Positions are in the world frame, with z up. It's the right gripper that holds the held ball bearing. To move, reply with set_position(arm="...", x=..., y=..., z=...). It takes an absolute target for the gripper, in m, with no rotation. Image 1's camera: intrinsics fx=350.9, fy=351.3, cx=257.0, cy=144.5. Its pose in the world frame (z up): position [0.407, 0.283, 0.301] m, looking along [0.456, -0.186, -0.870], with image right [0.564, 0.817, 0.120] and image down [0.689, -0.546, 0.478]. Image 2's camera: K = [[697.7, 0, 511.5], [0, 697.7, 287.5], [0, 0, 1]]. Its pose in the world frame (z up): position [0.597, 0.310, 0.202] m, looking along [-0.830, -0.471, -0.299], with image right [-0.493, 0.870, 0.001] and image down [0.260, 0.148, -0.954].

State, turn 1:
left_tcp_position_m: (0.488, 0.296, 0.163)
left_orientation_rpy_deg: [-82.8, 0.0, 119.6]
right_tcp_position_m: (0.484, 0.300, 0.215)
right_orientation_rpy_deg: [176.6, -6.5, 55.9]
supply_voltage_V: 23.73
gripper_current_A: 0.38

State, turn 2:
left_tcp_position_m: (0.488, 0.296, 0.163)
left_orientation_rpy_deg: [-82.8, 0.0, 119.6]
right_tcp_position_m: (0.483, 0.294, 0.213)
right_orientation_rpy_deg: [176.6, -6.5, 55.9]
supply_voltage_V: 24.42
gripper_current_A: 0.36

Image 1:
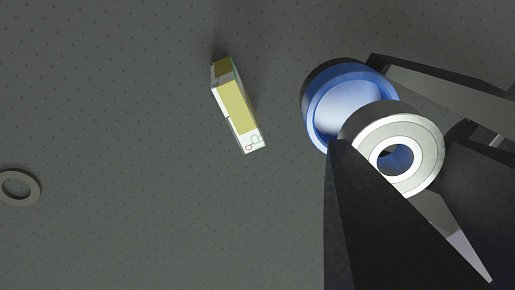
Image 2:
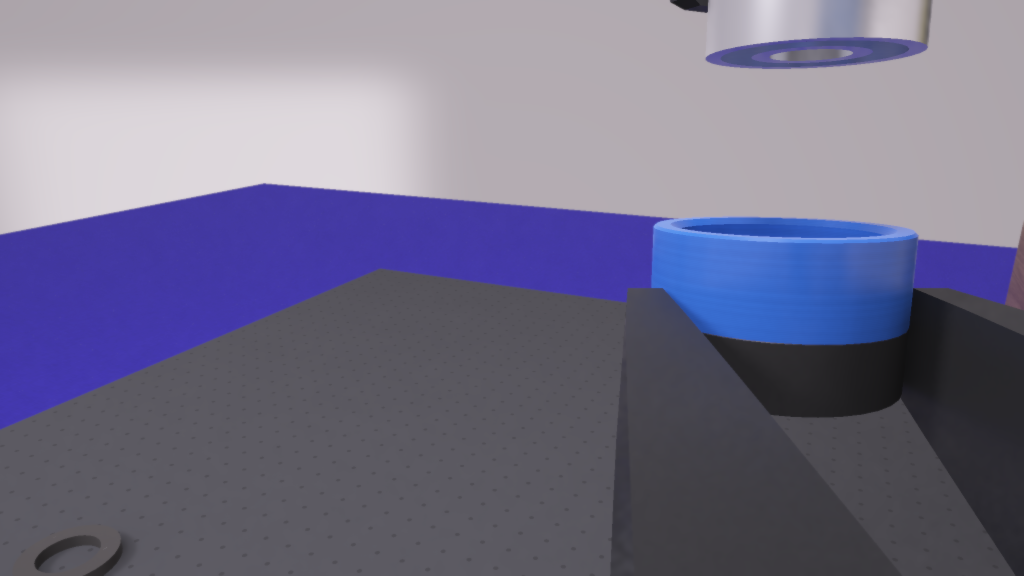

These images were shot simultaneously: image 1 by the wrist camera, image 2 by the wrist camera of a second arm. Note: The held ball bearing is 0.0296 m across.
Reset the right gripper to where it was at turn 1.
set_position(arm="right", x=0.484, y=0.300, z=0.215)
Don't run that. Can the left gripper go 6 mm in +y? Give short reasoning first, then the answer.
Now at (0.488, 0.296, 0.163)
Move by (0.000, 0.006, 0.000)
x: 0.488 + 0.000 = 0.488
y: 0.296 + 0.006 = 0.302
z: 0.163 + 0.000 = 0.163
Final answer: set_position(arm="left", x=0.488, y=0.302, z=0.163)
